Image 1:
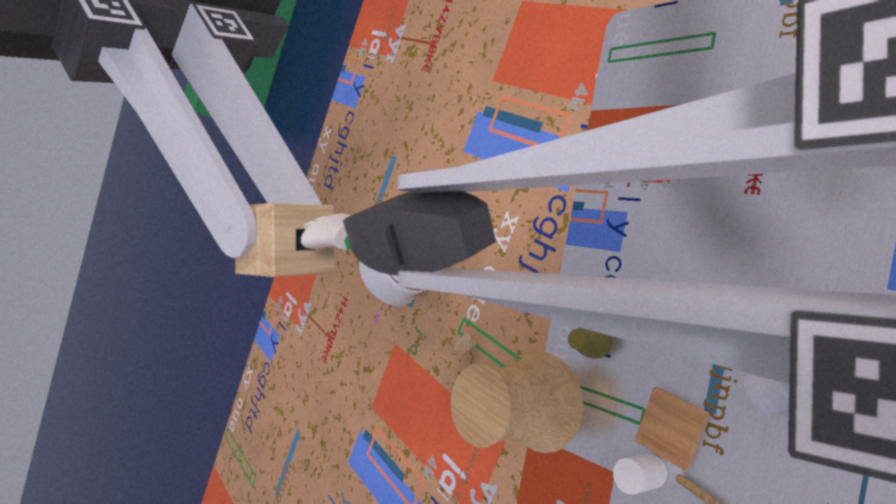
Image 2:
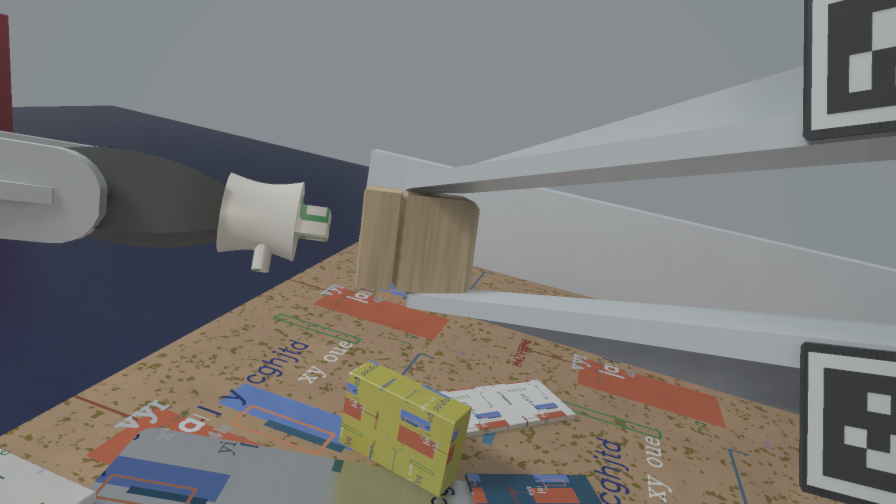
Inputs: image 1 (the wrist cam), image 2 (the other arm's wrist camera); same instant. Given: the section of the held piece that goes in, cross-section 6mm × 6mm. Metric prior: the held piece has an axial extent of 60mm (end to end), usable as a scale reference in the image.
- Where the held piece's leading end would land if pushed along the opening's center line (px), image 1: [301, 230]
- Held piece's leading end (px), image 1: [315, 230]
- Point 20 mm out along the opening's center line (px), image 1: [347, 239]
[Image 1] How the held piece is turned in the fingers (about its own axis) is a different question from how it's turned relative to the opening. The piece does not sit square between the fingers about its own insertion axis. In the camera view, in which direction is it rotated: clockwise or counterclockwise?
Counterclockwise
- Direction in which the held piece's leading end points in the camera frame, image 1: [-0.70, -0.03, 0.71]
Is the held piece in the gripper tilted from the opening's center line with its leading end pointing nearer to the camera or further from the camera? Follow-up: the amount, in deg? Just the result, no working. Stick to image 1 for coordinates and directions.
Further, 1°
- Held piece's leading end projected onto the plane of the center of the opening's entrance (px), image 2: [361, 228]
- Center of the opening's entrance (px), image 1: [305, 239]
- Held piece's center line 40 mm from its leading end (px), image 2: [133, 200]
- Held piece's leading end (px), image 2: [328, 225]
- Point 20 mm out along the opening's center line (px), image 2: [268, 222]
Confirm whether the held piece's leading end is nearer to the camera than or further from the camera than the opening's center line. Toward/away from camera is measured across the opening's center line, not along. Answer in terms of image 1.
Nearer
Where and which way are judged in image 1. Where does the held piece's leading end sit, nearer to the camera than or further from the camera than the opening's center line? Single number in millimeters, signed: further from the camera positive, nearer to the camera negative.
-1.1
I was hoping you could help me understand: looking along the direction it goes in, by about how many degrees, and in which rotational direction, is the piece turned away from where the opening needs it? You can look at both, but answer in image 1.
20° counterclockwise
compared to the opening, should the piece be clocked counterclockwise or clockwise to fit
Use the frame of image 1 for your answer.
clockwise
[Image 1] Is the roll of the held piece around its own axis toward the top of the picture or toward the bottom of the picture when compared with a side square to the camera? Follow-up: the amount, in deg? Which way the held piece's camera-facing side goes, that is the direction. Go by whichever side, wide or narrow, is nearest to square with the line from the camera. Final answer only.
Down, 20°
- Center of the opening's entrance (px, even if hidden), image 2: [361, 232]
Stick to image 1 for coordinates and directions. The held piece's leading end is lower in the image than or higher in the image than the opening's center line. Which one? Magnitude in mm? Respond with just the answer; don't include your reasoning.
Higher, 2.5 mm
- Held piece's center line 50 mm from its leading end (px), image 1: [441, 230]
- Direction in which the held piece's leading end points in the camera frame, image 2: [0.99, 0.12, 0.11]
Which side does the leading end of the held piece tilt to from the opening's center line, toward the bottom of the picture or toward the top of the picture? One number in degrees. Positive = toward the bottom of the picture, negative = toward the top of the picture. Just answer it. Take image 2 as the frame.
+1
